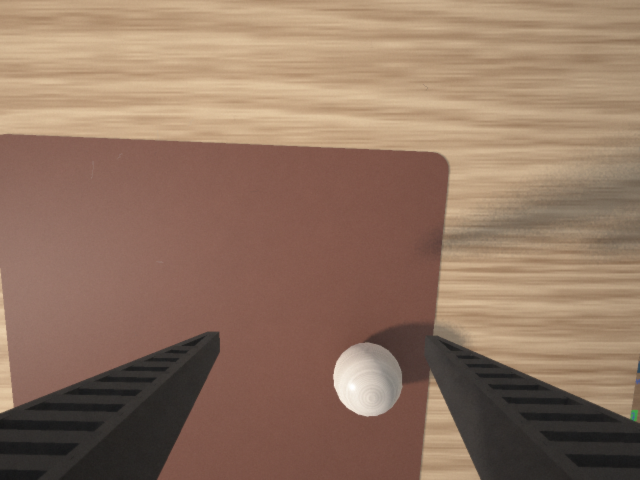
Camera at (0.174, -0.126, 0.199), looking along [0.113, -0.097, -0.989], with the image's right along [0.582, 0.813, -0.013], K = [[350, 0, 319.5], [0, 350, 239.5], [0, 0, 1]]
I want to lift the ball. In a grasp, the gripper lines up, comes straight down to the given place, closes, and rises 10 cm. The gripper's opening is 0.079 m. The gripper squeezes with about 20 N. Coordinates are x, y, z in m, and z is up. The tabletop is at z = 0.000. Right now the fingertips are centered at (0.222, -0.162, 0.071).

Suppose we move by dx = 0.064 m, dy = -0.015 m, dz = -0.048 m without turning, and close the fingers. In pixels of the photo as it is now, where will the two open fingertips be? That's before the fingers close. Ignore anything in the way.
(296, 408) and (441, 411)

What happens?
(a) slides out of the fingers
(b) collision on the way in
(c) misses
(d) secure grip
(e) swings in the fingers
a

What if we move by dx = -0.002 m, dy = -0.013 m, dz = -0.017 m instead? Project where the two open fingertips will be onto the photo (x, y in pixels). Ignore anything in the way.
(205, 337) and (385, 340)

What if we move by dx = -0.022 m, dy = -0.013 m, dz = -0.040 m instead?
(196, 287) and (355, 290)
